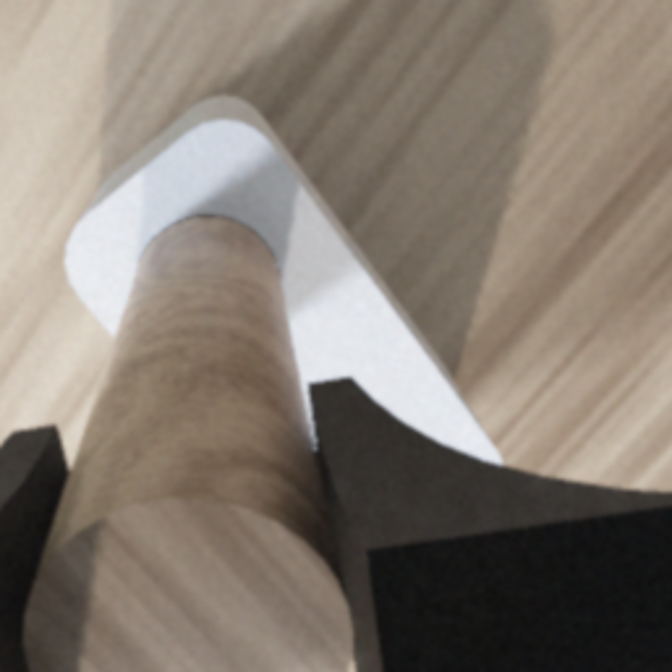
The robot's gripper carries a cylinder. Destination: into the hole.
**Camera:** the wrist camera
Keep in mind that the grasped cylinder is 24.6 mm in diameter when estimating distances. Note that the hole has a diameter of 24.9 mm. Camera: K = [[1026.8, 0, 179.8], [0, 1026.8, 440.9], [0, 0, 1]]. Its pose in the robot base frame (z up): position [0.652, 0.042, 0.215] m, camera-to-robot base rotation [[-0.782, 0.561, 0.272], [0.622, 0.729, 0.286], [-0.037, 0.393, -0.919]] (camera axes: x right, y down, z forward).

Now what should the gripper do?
It's lined up and straight, so slide it straight in.
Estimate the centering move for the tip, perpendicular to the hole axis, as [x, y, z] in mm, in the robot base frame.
[0.1, 0.1, 0.0]
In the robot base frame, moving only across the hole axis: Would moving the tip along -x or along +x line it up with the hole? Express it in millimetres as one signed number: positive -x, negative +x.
-0.1
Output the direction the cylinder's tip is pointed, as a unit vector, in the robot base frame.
[0.00, 0.00, -1.00]
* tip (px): (207, 290)
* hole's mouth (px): (207, 288)
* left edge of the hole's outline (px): (133, 288)
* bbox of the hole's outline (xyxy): [133, 214, 281, 359]
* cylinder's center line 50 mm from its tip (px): (201, 397)
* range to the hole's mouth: 17.4 cm
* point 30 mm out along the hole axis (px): (204, 343)
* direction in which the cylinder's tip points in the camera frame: [0.04, -0.39, 0.92]
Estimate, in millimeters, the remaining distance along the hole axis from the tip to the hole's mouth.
Unclear from nearly end-on: probably 0 to 14 mm. A side view would help.
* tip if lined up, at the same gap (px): (207, 291)
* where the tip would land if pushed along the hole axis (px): (207, 288)
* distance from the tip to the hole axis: 0.1 mm
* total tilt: 0.1°
